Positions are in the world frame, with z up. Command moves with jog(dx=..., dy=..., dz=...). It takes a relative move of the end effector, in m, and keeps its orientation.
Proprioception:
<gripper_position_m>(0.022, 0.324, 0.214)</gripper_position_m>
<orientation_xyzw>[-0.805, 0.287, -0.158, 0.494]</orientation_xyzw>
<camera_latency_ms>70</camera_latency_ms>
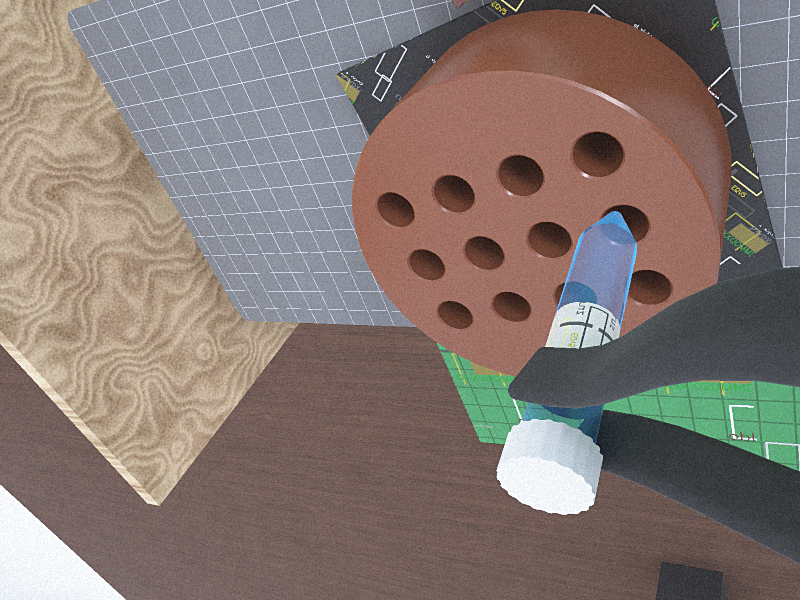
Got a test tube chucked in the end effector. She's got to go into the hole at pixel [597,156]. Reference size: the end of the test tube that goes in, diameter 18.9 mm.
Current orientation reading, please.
[-0.805, 0.287, -0.158, 0.494]

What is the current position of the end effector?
(0.022, 0.324, 0.214)

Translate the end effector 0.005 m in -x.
jog(dx=-0.005, dy=0.000, dz=0.000)

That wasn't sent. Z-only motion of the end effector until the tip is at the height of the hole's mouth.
jog(dx=0.000, dy=0.000, dz=-0.054)
